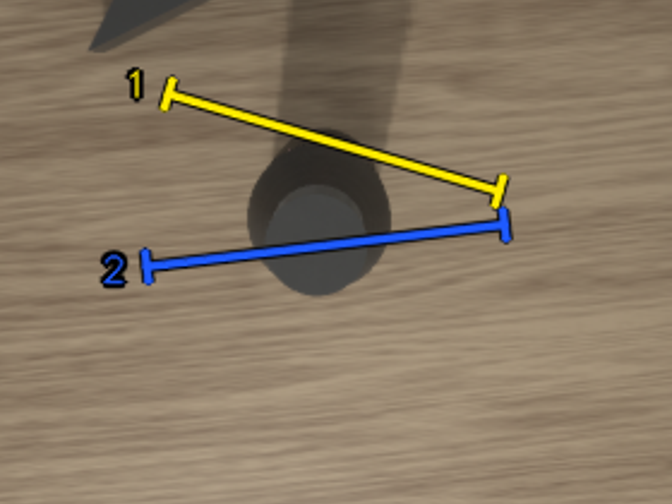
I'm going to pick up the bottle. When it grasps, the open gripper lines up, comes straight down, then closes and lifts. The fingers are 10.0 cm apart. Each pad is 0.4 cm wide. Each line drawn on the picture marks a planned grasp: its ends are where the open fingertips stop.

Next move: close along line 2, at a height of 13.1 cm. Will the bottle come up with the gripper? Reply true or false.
true
